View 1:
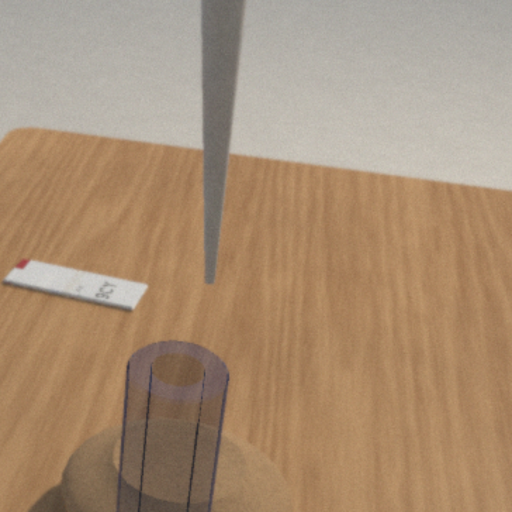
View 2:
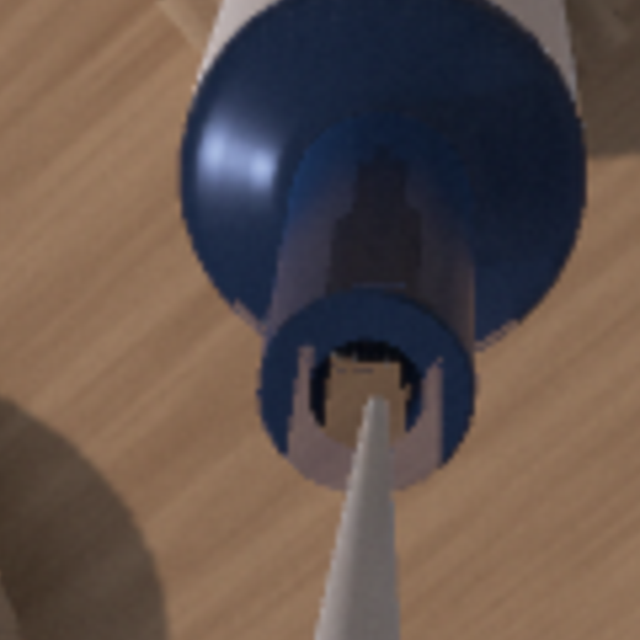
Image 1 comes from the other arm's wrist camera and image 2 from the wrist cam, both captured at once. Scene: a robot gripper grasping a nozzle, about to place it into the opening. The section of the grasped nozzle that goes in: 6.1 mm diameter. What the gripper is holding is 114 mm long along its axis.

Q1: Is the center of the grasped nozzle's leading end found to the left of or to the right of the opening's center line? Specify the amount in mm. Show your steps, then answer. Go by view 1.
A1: Tip at [209, 282], opening at [178, 369]
Gap along the axis ≈ 16.9 mm
Pushed straight in, it lands at [196, 392]
Its miss has a component of 21.1 px right
Scale that way ≈ 7.65 px/mm
Offset = 21.1 / 7.65 = 2.8 mm
Answer: right, 2.8 mm
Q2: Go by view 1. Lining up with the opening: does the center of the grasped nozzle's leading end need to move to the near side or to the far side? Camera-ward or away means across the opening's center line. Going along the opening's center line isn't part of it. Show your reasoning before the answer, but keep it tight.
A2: View 1: tip at [209, 282], opening at [178, 369]
View 2: tip at [377, 405], opening at [366, 394]
Let g be the gap along the axis, d the offset away from view 1's camera, and s the offset to the right in view 1
s ≈ 2.8 mm
In view 1 it looks 10.9 mm out along the axis: 0.8 g + 0.6 d - 0.01 s = 10.9
In view 2 it looks 0.7 mm across the axis (right is positive): -0.63 d - 0.77 s = 0.7
Solving: g = 17.1 mm, d = -4.5 mm
Answer: far side
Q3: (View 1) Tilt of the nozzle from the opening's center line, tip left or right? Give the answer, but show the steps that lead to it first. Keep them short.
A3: Tip at [209, 282]
30 mm back along its center line: [222, 38]
If it were straight, that would be at [237, 46]
The difference has a component of 16.3 px left
At about 9.27 px/mm, that's 16.3 / 9.27 = 1.8 mm
Its back end leans asin(1.8 / 30) = 3° that way, so its tip points right
Answer: right
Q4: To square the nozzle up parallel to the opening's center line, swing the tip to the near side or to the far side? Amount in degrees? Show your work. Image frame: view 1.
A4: If it were straight, the nozzle would be seen about 58° from end-on
It's seen about 63° from end-on
Its back end leans 63 - 58 = 5° to the far side, so its tip points to the near side
Answer: far side, 5 deg
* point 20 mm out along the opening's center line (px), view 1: [191, 239]
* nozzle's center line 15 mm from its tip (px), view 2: [367, 525]
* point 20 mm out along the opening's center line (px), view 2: [357, 509]
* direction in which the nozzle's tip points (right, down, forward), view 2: [0.01, -0.39, 0.92]
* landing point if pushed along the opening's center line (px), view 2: [383, 316]
